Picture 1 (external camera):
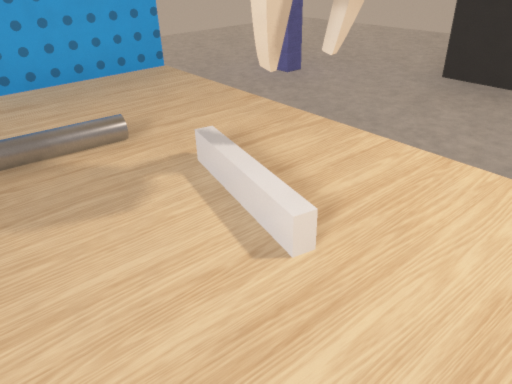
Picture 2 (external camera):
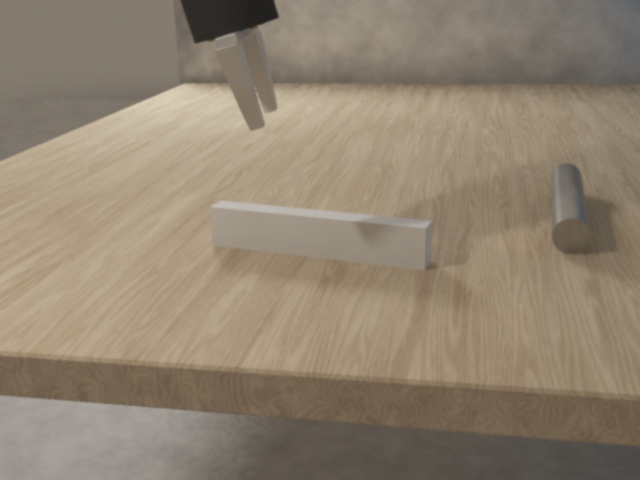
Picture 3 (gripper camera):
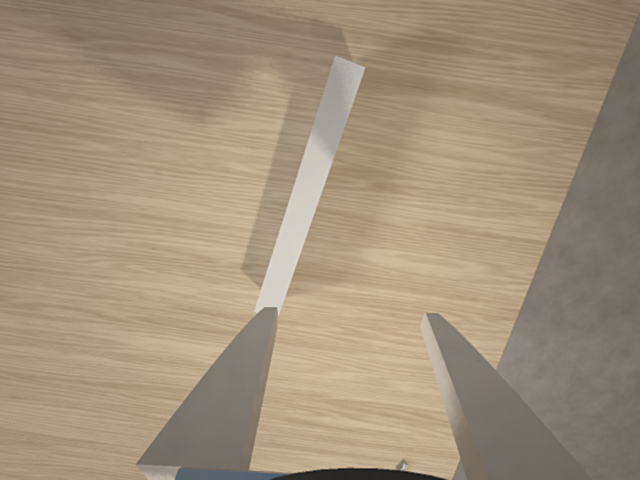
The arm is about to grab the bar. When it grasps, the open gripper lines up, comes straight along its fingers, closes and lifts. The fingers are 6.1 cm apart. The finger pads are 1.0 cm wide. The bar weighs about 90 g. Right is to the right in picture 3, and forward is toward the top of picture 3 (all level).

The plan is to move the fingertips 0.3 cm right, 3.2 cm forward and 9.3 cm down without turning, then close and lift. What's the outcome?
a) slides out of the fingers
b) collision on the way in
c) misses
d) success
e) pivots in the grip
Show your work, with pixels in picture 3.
Open fingertips: (304, 201) and (391, 203)
Their height above the table: 1.5 cm
Way in: a finger hits the bar at (302, 218).
Answer: b

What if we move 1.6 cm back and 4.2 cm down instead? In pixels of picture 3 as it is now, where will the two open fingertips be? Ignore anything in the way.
(292, 298) and (397, 302)

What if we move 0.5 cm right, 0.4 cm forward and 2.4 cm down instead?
(295, 281) and (417, 285)

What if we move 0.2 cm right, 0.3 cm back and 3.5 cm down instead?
(292, 284) and (405, 287)

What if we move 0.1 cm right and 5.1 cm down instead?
(295, 266) and (398, 270)
